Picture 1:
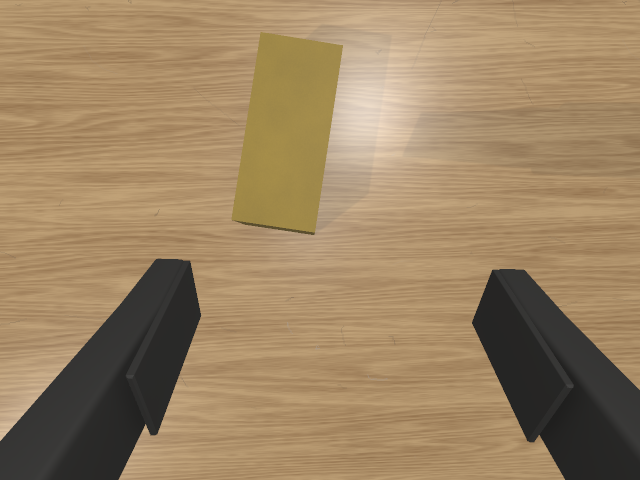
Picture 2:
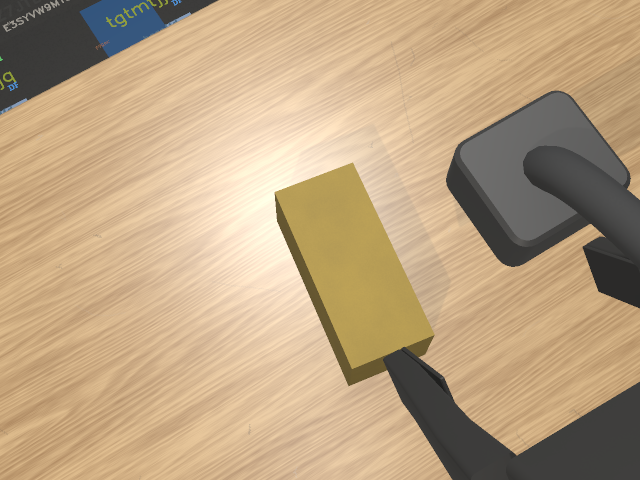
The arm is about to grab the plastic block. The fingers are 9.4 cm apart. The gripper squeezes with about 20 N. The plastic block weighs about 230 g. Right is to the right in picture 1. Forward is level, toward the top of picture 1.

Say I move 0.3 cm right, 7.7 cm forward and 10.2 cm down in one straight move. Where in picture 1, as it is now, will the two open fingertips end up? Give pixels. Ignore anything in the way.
(255, 143) and (407, 149)

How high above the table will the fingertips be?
3.6 cm

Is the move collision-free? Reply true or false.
false

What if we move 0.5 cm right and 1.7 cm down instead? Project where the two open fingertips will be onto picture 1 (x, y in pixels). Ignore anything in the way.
(223, 283) and (471, 290)

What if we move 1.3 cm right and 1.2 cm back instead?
(236, 324) and (519, 331)

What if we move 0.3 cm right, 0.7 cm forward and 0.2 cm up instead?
(204, 266) and (492, 274)

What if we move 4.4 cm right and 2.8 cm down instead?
(327, 280) and (555, 287)
